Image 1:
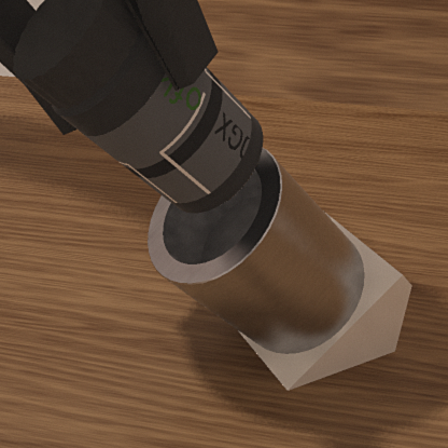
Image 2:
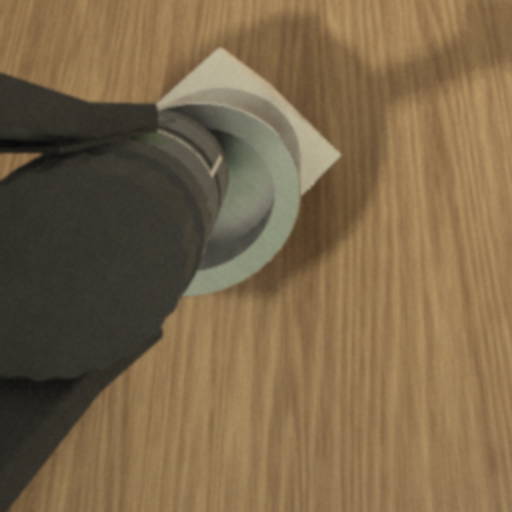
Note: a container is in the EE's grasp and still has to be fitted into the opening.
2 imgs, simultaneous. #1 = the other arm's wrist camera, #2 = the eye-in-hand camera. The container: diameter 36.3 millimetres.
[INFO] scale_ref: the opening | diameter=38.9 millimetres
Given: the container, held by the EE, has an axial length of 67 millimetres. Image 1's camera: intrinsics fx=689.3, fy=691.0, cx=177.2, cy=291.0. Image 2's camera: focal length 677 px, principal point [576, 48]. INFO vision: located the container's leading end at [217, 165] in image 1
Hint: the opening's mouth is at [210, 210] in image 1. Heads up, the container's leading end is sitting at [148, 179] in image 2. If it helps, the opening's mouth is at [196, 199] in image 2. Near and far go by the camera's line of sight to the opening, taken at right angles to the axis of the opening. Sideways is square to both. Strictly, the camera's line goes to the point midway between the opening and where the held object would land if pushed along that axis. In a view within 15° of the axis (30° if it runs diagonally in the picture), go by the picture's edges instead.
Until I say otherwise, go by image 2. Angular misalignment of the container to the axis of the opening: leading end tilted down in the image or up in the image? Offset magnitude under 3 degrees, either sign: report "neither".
neither
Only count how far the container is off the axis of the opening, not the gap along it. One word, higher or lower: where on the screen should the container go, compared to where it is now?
lower
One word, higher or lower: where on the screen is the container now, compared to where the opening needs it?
higher
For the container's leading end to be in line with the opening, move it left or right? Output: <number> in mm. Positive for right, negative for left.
9.2
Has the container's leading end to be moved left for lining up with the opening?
no
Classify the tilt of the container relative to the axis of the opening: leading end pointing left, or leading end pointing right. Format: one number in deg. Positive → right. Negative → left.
0
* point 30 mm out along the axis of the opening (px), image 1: [152, 159]
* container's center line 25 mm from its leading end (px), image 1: [166, 119]
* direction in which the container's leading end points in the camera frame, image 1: [0.63, 0.41, 0.66]
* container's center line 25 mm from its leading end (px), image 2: [126, 205]
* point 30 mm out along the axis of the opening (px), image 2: [177, 227]
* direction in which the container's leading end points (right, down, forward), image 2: [-0.38, -0.05, 0.92]
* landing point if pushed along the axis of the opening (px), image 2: [156, 172]
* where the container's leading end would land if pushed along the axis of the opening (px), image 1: [234, 181]
